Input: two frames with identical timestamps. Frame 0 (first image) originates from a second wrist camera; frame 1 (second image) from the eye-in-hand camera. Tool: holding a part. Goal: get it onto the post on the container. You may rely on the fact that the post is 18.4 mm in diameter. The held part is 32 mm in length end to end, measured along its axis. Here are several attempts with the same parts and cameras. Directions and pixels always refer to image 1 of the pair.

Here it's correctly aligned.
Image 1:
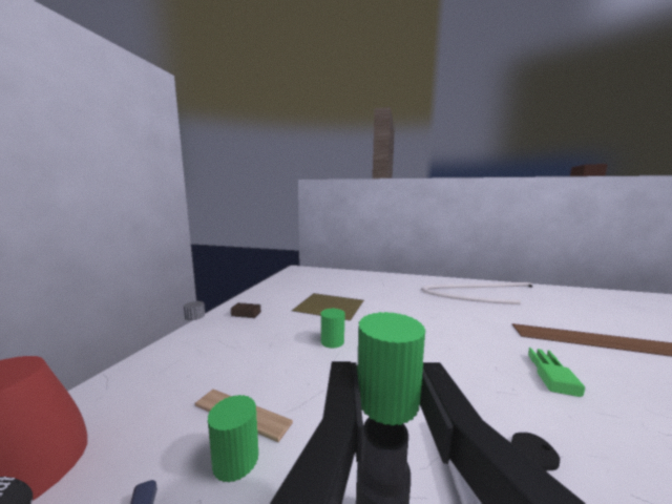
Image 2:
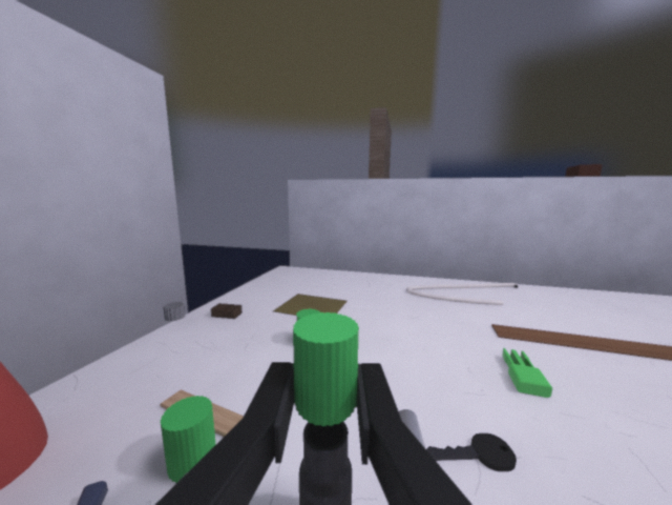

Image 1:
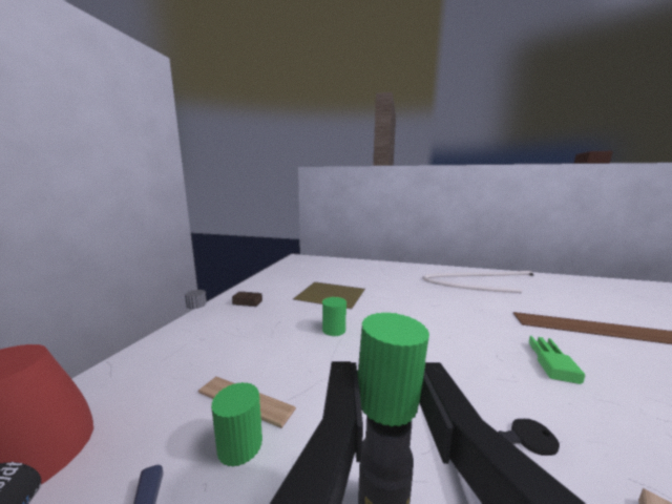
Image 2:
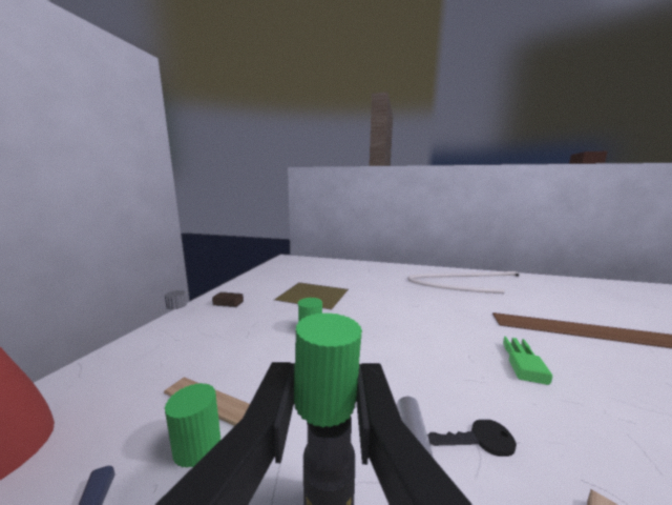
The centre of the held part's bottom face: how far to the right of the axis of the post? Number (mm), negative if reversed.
-1.5
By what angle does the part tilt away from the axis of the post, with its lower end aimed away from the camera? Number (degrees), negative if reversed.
-1.2
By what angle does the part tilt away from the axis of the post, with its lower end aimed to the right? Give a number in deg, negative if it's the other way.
-2.6

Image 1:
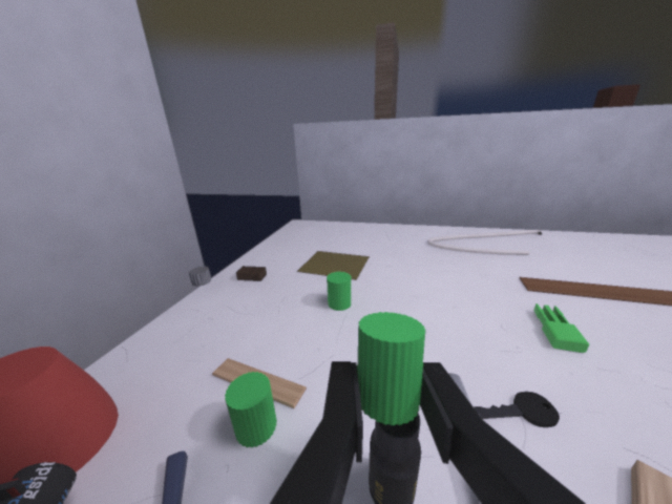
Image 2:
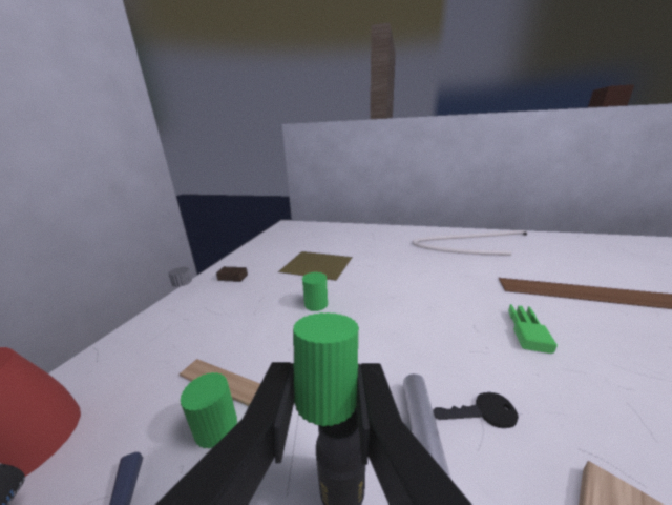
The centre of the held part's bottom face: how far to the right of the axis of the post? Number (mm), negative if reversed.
-4.5
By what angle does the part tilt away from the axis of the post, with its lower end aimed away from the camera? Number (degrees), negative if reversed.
-12.4
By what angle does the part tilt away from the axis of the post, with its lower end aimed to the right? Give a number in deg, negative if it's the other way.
+0.8
